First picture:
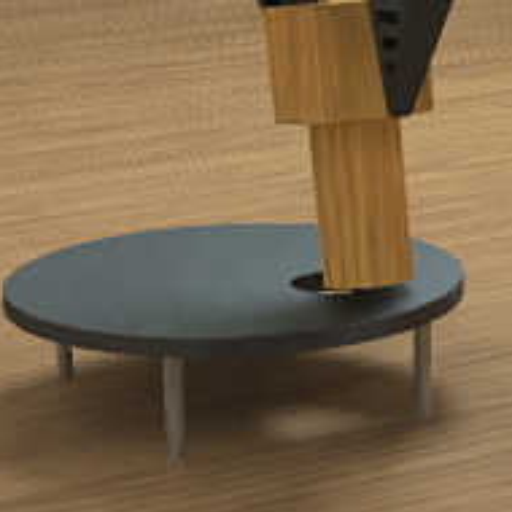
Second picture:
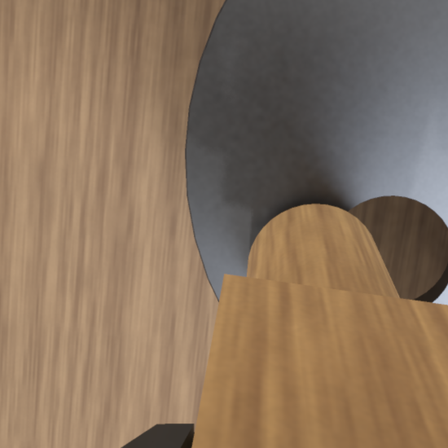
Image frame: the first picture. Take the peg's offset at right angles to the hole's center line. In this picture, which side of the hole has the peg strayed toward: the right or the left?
It has strayed toward the right.
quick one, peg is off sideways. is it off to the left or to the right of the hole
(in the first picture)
to the right
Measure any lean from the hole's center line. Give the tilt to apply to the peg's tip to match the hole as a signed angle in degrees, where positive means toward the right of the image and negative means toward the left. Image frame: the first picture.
-4°
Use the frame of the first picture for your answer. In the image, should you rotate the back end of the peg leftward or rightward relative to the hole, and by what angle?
Rightward, 4°
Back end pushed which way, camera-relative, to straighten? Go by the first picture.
Toward the camera.
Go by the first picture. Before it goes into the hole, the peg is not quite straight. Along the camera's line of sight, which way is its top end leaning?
Away from the camera
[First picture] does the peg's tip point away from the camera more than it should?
no
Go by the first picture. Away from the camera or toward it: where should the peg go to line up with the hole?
Away from it
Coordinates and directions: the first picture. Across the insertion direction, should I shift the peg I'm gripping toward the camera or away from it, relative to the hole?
I should shift it away from the camera.
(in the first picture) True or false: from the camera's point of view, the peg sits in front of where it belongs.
True
